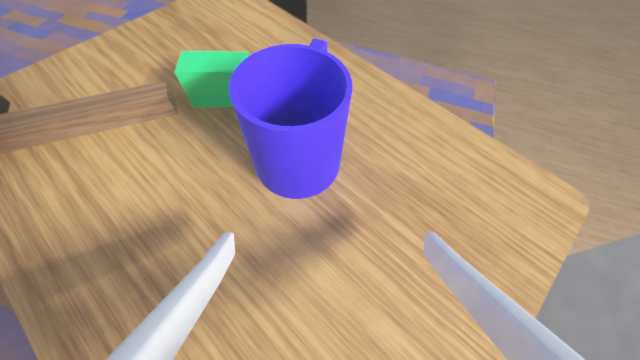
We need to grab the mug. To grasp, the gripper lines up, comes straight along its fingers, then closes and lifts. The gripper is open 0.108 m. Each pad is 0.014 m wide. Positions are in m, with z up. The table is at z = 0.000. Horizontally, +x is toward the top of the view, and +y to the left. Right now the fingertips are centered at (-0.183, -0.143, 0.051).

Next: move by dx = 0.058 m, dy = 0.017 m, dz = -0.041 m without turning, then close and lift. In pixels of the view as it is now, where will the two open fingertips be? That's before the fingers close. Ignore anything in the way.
(236, 185) and (371, 186)

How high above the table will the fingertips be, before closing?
0.010 m

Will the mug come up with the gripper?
No

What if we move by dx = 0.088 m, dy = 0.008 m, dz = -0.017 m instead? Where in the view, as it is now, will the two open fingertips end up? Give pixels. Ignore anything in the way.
(246, 137) and (385, 138)

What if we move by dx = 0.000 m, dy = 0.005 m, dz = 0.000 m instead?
(226, 244) and (416, 243)

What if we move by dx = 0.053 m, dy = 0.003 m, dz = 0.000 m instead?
(241, 163) and (404, 164)

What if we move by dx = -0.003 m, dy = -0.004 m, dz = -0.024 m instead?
(249, 259) and (418, 259)
